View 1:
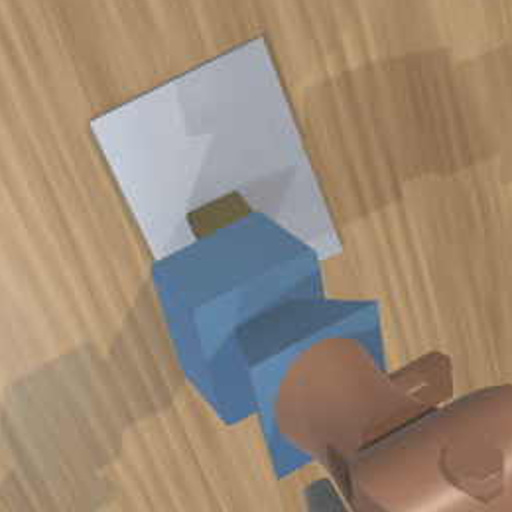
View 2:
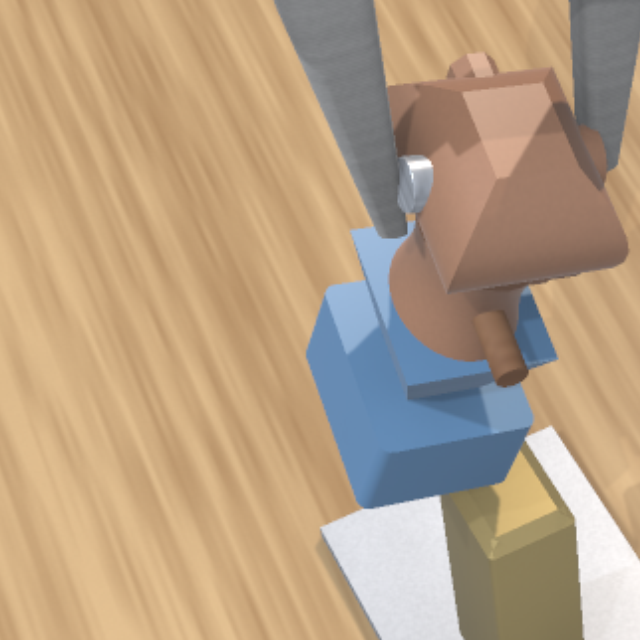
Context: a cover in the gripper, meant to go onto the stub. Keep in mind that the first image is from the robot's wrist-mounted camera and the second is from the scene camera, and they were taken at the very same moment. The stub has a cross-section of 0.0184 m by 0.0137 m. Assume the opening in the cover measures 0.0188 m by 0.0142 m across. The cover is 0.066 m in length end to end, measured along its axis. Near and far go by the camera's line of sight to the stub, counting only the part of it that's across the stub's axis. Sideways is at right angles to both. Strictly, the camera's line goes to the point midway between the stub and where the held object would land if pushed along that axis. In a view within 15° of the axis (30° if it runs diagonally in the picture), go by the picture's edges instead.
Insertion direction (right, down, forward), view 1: [-0.04, -0.39, 0.92]
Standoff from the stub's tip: 7.4 mm
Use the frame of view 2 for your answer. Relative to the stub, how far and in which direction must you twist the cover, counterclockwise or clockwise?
Twist it 6° counterclockwise.
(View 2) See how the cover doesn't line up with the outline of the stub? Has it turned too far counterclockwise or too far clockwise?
clockwise
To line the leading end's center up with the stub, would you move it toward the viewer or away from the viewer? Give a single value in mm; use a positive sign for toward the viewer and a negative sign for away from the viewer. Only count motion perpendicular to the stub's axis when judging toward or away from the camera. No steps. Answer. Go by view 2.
9.4
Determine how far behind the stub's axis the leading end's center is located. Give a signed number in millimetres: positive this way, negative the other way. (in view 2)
9.4
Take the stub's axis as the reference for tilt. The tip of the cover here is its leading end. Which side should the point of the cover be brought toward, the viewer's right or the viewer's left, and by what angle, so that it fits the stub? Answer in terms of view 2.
The viewer's right, 17°
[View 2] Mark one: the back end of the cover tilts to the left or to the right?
right
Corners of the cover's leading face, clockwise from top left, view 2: [302, 348], [448, 324], [509, 482], [359, 512]
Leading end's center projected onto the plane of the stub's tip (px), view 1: [211, 279]
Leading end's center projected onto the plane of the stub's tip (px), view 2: [410, 446]
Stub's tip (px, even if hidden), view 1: [278, 315]
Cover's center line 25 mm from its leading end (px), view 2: [444, 318]
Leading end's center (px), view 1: [220, 295]
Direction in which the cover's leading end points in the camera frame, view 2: [-0.29, 0.55, 0.78]
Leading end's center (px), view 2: [405, 415]
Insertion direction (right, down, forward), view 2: [0.01, 0.64, 0.76]
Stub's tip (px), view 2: [504, 486]
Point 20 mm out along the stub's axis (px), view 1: [312, 367]
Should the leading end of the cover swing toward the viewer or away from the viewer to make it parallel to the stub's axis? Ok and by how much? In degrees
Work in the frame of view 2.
8° toward
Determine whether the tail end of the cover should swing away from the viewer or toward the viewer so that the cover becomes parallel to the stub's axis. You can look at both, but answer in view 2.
Away
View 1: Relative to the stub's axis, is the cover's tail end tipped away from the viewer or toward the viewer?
Away
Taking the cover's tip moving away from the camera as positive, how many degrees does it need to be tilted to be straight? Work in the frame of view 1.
14°
